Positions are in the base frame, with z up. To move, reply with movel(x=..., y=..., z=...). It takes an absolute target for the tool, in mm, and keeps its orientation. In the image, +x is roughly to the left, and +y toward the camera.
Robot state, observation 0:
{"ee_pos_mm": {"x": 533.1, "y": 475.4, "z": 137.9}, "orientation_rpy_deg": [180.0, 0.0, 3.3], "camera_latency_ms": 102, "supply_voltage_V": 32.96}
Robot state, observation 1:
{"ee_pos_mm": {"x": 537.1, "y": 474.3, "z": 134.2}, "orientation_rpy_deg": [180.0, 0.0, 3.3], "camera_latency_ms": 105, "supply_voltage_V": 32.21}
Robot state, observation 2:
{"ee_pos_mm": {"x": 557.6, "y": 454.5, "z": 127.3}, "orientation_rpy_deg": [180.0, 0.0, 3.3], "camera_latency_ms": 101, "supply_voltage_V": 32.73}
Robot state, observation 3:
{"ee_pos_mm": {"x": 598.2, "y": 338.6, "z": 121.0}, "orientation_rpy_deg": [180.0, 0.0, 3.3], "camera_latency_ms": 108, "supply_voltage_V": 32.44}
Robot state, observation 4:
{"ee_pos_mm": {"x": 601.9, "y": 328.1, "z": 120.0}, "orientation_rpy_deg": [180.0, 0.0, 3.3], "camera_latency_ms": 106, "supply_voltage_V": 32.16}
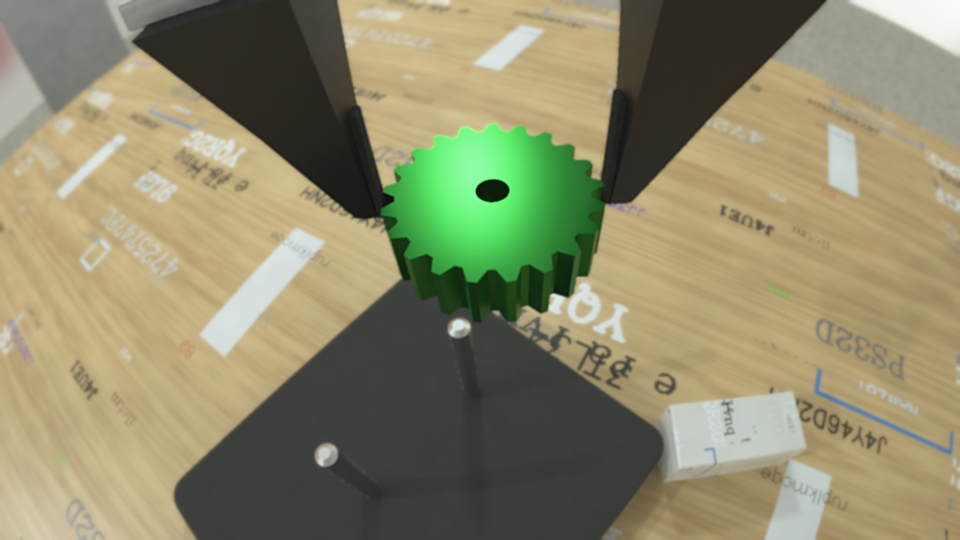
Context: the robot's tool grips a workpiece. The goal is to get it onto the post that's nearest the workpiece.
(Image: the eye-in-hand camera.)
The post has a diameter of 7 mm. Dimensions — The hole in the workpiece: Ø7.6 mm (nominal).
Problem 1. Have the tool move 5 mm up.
movel(x=601.9, y=328.1, z=125.0)
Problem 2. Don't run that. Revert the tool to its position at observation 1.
movel(x=537.1, y=474.3, z=134.2)
